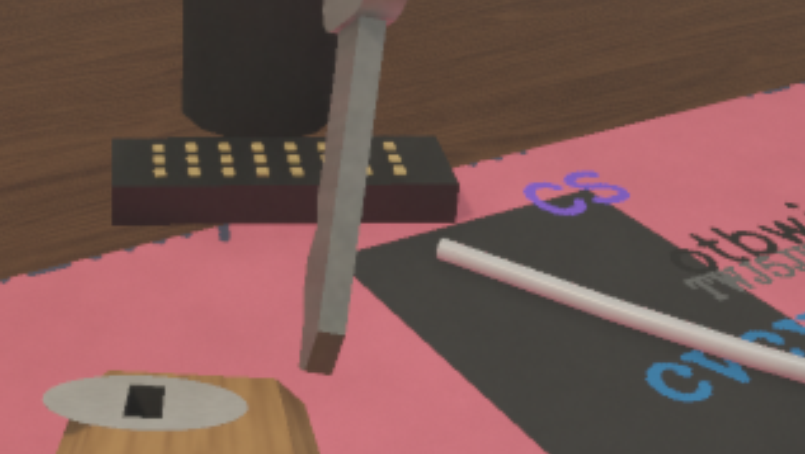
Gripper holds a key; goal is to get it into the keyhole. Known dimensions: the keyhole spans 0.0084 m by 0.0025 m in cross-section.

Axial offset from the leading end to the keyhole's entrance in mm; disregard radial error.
1.5 mm
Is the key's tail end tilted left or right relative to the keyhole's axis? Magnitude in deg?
right, 6.5°
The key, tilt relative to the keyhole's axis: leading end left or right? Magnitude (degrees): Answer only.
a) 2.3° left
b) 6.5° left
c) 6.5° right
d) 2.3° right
b
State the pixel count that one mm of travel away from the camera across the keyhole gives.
4.1
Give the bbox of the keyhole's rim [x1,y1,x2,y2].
[122, 384, 165, 419]
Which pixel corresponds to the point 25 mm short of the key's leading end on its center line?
(361, 25)
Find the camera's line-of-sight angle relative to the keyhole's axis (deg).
75.3°
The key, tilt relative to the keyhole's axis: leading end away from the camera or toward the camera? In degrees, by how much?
toward, 8.4°
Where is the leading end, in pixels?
(314, 372)
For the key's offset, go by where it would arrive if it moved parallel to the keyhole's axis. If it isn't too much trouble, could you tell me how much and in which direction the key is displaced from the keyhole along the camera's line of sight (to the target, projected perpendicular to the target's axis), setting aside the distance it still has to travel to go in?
4.9 mm away from the camera
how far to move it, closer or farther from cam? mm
closer, 4.9 mm
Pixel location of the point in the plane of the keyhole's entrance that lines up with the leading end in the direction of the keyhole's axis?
(314, 393)
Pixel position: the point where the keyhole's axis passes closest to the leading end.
(145, 379)
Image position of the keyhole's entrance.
(144, 401)
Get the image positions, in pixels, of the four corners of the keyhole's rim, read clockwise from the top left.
(129, 384), (165, 386), (161, 419), (122, 417)
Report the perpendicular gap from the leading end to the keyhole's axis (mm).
12.5 mm
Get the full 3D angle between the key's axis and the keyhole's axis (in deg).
10.6°
